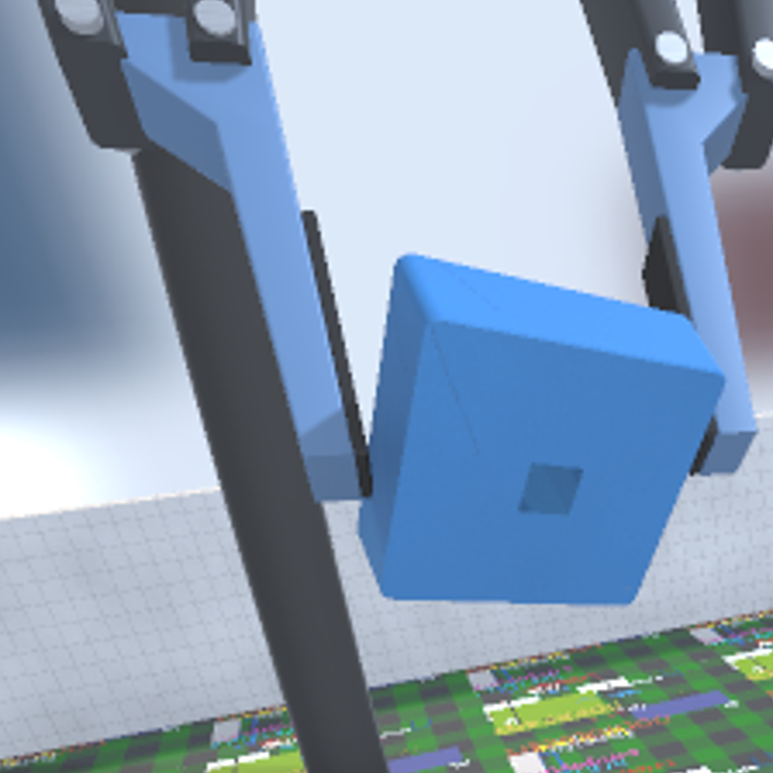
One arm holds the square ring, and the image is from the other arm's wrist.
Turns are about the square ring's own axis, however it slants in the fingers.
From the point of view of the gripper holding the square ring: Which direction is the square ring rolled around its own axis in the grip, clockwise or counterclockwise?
Counterclockwise
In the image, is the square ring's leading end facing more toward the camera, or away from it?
Toward
